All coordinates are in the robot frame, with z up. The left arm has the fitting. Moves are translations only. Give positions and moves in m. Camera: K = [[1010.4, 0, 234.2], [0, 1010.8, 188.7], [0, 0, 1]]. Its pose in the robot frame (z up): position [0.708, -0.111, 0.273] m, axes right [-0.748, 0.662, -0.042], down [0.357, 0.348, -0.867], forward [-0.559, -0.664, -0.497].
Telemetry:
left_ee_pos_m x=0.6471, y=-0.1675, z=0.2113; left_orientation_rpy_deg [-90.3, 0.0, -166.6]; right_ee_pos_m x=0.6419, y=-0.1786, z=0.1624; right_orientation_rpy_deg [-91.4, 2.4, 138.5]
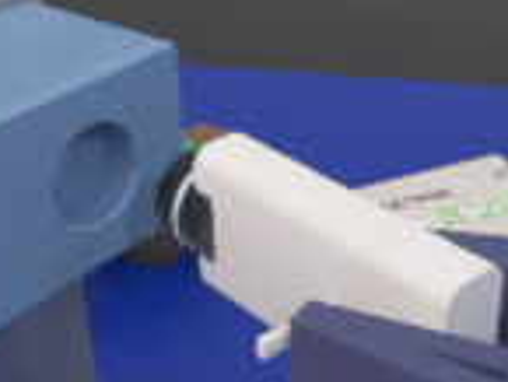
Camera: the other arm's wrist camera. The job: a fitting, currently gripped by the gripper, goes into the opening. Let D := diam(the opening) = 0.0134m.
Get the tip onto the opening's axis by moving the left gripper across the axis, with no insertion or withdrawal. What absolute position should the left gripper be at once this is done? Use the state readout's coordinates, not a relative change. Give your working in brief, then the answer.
Now at x=0.6471, y=-0.1675, z=0.2113
Move by x=0.0051, y=0.0007, z=0.0006
x: 0.6471 + 0.0051 = 0.6522
y: -0.1675 + 0.0007 = -0.1668
z: 0.2113 + 0.0006 = 0.2119
Answer: x=0.6522, y=-0.1668, z=0.2119
